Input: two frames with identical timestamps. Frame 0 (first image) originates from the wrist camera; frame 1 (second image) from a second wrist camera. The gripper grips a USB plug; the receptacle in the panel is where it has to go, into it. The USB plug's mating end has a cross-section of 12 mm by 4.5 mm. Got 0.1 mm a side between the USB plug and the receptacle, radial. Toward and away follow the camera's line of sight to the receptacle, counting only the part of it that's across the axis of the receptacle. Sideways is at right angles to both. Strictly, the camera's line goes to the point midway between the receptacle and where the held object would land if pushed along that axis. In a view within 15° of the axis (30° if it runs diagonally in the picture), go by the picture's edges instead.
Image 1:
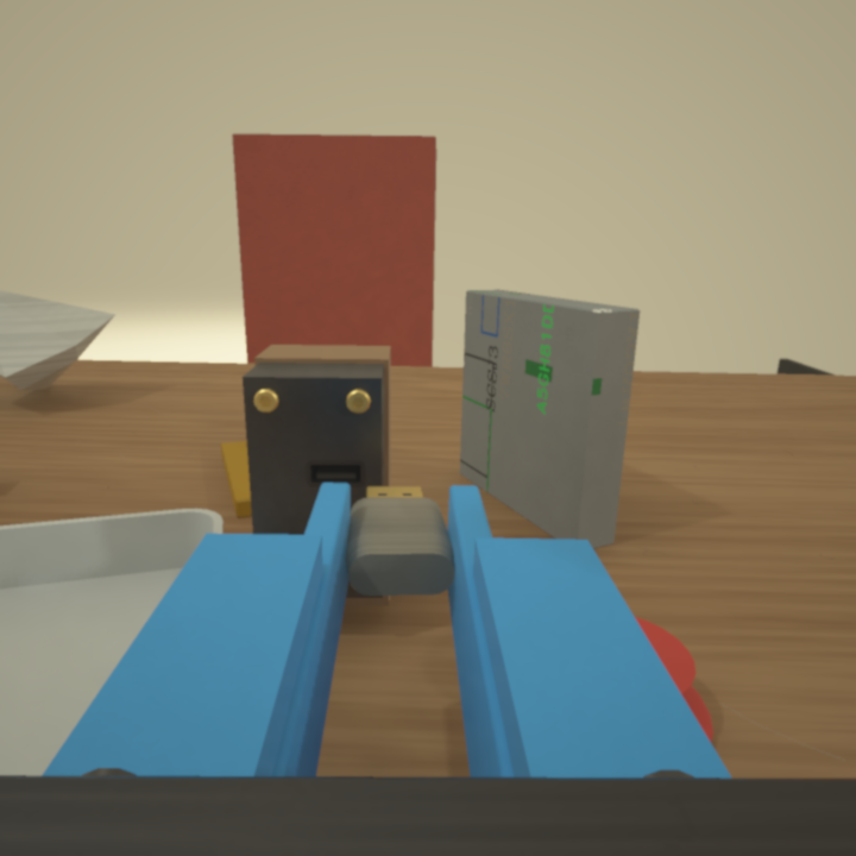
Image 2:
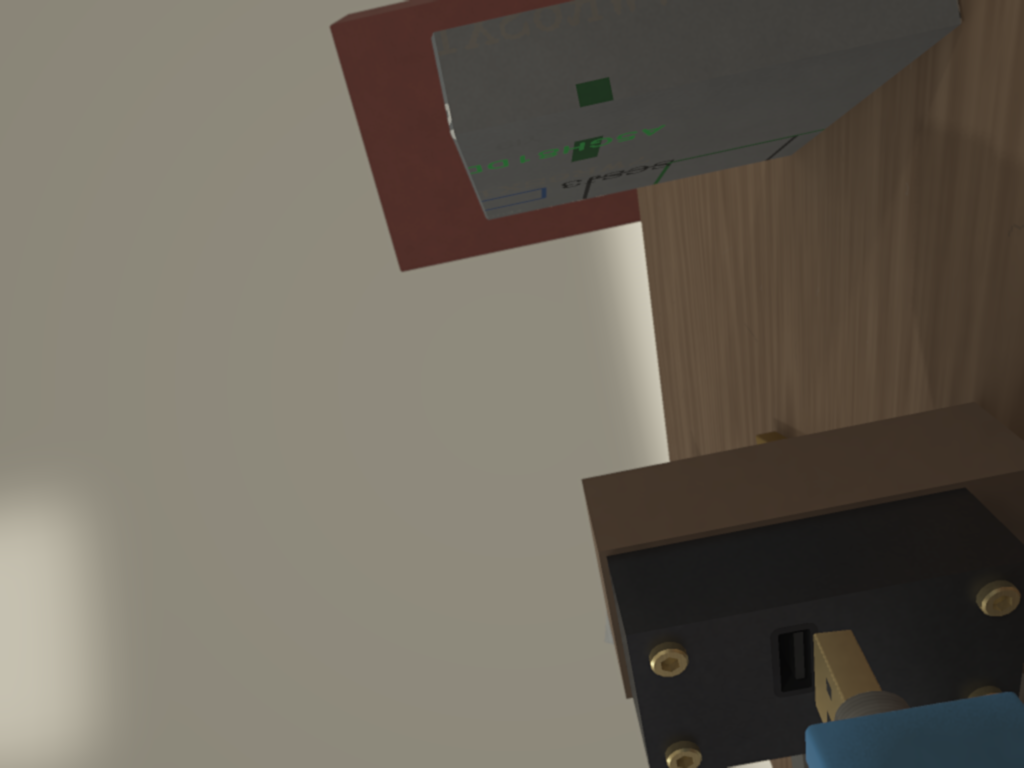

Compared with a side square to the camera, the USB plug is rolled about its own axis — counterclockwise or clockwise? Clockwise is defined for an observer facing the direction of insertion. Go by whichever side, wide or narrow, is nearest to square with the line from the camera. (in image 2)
Clockwise

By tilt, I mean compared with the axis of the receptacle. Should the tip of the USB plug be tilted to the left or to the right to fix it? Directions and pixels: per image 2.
The tip should be tilted to the left.

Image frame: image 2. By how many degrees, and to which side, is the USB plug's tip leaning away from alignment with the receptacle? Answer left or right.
4 degrees, right

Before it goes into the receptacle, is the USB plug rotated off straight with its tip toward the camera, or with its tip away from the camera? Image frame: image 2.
It's rotated with its tip away from the camera.

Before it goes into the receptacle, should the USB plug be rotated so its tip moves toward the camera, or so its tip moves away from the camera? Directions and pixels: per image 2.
It should be rotated so its tip moves toward the camera.

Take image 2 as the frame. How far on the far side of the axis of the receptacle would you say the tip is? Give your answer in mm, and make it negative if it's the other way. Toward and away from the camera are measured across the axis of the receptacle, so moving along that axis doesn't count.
-13.9

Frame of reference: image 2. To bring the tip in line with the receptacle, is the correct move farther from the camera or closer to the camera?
Farther
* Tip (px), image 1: [393, 496]
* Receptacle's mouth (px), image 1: [335, 473]
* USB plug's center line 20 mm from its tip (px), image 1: [397, 529]
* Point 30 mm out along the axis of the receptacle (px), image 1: [319, 528]
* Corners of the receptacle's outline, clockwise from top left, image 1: [310, 464], [360, 464], [360, 482], [311, 482]
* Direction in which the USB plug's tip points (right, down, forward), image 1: [-0.08, -0.20, 0.98]
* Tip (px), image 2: [832, 667]
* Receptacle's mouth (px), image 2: [795, 661]
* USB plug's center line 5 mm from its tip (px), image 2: [847, 699]
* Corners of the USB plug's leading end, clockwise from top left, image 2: [812, 632], [851, 628], [851, 701], [815, 704]
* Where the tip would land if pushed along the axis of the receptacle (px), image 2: [789, 588]
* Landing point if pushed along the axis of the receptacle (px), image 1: [394, 473]

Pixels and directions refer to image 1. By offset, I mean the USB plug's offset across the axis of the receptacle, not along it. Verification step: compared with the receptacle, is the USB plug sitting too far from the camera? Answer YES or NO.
NO

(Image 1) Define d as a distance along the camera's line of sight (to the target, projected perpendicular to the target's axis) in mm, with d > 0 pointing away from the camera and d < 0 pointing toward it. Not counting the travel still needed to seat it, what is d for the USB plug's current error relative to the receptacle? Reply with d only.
-2.8
